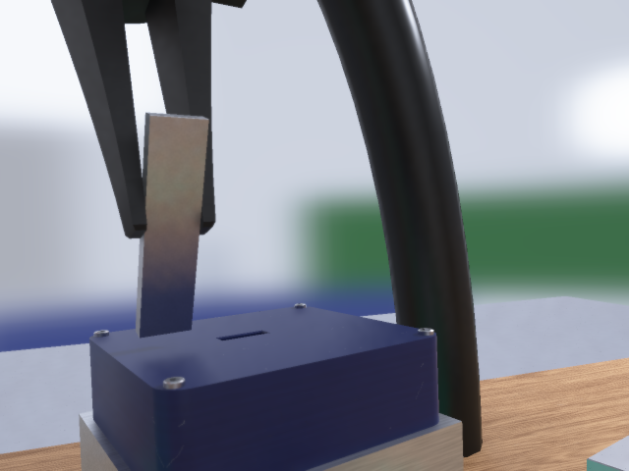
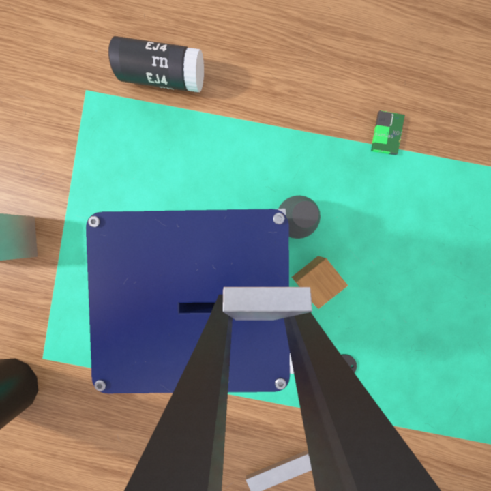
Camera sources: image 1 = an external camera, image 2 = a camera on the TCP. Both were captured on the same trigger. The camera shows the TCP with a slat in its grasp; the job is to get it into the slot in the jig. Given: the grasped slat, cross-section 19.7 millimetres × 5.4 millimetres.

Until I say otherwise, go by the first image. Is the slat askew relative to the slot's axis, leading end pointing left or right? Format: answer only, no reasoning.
Left
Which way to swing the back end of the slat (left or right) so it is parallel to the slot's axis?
Left
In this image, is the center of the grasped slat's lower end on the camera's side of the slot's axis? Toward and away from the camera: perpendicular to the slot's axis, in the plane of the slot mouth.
Yes
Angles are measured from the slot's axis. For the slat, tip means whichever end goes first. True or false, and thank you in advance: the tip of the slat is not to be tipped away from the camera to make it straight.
True
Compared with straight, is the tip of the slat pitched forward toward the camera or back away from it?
The tip is pitched back away from the camera.
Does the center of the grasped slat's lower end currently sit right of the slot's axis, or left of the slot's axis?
Left
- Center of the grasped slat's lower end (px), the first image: (163, 330)
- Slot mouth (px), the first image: (243, 335)
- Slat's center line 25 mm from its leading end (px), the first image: (167, 270)
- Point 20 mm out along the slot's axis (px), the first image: (241, 286)
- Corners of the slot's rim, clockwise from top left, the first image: (217, 337), (261, 330), (268, 332), (223, 340)
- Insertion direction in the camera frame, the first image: [0.04, 1.00, 0.02]
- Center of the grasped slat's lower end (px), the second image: (254, 314)
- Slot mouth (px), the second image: (196, 308)
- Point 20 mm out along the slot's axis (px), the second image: (188, 320)
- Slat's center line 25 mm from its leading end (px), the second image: (256, 312)
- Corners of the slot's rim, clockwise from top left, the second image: (178, 303), (215, 302), (215, 313), (178, 313)
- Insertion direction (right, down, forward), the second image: [0.01, -0.04, 1.00]
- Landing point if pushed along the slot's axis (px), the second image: (254, 311)
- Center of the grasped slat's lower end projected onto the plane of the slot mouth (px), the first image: (164, 346)
